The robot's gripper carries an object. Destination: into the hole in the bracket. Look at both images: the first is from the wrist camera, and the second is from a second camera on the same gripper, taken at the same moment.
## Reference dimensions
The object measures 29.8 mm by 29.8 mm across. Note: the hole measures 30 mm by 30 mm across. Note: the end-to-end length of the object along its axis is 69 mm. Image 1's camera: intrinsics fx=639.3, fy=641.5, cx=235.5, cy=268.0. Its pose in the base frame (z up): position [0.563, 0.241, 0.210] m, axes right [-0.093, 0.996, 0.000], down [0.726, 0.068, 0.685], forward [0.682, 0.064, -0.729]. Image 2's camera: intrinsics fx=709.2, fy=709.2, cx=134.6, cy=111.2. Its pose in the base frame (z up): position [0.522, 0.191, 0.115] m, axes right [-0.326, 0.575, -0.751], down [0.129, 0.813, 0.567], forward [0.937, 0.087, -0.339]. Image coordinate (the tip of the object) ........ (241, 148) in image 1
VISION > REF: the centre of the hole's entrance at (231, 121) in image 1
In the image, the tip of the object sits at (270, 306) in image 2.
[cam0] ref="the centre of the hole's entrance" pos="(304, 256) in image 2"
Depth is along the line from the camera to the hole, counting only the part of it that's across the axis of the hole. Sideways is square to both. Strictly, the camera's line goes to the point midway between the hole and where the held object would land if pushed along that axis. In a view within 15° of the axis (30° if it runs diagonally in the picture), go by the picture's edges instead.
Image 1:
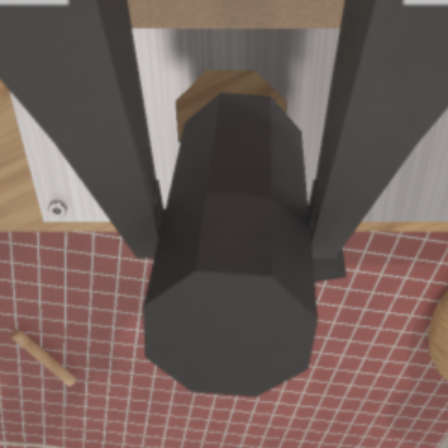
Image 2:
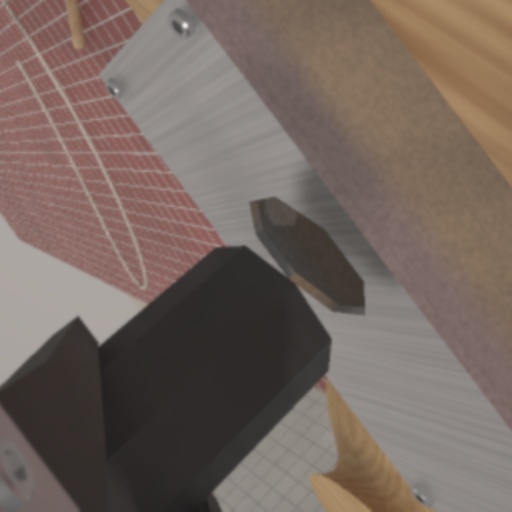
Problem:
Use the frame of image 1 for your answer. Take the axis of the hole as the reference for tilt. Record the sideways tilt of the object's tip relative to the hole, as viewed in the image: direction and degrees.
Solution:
Right, 2°

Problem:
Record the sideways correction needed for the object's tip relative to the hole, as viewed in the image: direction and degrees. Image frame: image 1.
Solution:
Left, 2°

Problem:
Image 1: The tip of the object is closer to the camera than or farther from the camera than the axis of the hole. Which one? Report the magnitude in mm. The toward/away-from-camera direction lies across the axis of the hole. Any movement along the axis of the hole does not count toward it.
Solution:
0.5 mm farther

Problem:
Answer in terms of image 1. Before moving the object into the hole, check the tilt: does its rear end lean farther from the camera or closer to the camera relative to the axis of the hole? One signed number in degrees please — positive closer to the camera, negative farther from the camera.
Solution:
4
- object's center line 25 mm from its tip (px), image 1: (238, 201)
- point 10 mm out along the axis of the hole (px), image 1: (230, 141)
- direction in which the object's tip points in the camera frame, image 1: [0.04, -0.63, 0.78]
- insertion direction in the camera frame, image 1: [0.00, -0.68, 0.73]
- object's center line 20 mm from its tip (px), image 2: (200, 372)
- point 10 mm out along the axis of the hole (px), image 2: (271, 287)
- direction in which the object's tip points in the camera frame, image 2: [0.75, -0.52, 0.41]
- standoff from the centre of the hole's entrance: 12.5 mm
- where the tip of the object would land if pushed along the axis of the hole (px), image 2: (311, 267)
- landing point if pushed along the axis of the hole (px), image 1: (241, 123)
